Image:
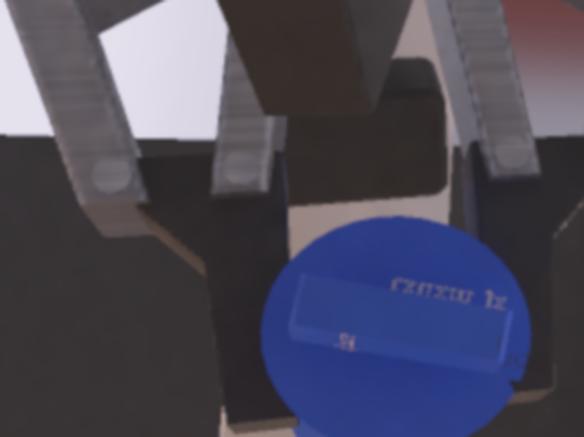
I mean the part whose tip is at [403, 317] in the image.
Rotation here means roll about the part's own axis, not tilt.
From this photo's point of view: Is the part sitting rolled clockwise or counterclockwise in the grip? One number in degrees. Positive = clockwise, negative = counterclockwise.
15.8
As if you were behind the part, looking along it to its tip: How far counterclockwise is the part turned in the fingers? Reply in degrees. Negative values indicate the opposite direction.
15.8
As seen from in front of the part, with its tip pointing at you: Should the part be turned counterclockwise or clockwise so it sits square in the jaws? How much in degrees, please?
counterclockwise, 15.8°
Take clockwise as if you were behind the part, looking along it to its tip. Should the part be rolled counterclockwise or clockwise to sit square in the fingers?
clockwise
